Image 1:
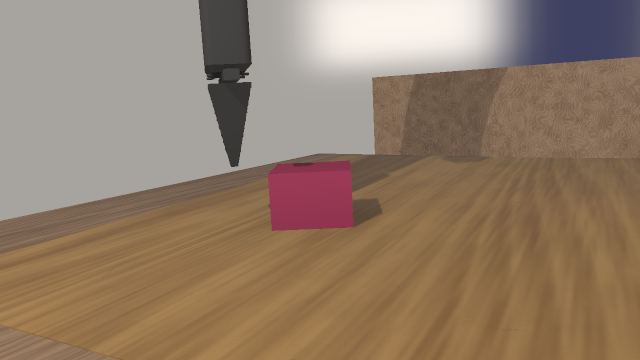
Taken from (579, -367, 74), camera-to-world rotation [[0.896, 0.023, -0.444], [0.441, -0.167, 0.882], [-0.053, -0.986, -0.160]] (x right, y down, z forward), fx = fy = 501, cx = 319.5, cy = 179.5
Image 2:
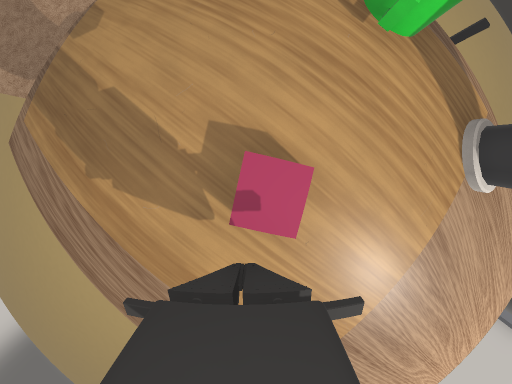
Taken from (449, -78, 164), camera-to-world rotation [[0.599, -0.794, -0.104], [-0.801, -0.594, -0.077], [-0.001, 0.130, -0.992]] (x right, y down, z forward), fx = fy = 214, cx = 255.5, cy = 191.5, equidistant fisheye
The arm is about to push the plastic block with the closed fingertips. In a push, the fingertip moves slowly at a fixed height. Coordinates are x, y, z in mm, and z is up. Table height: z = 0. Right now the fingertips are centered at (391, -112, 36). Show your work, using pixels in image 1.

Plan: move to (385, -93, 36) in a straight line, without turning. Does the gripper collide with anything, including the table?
Path of the gripper's tip: (234, 165) to (244, 161)
Height above the table: 36 mm to 36 mm
Nothing is in the way.
Answer: No
